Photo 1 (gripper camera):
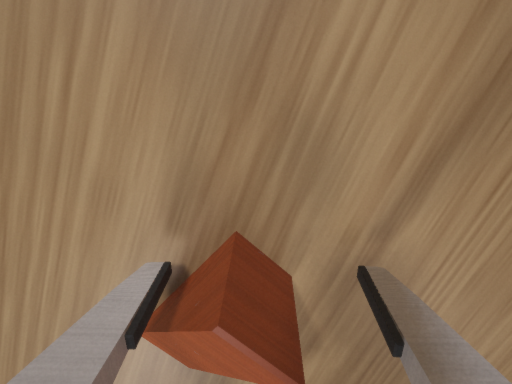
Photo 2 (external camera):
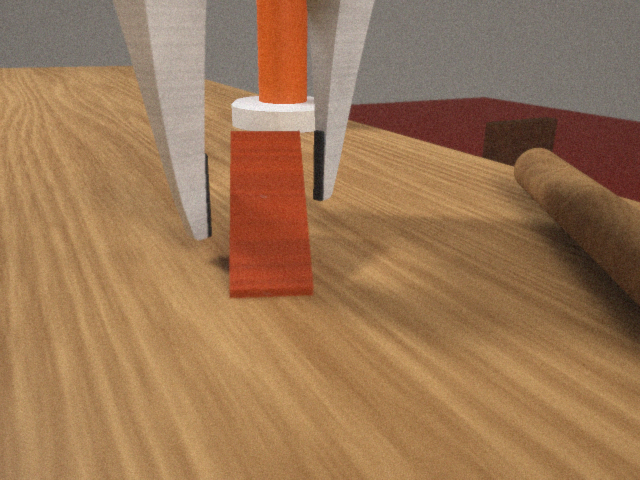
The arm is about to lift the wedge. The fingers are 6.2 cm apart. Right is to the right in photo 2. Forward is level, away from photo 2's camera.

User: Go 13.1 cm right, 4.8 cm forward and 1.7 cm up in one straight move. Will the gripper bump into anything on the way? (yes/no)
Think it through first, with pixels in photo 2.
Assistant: Path of the gripper's tip: [267, 216] to [542, 157]
Height above the table: 0.8 cm to 2.4 cm
After 0.9 cm, a finger hits the wedge at [233, 230].
Answer: yes
